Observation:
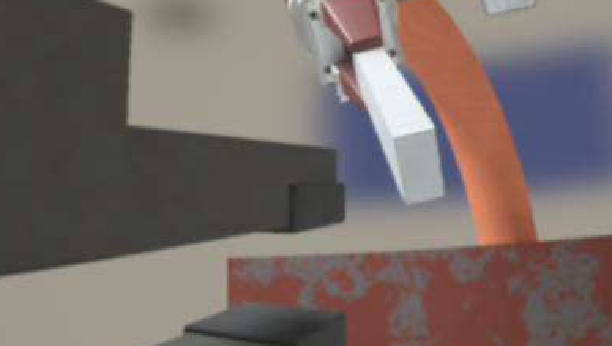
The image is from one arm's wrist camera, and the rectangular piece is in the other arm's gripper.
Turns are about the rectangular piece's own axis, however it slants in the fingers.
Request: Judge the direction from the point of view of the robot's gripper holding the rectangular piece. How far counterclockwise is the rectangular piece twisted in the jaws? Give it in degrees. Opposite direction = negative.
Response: 2
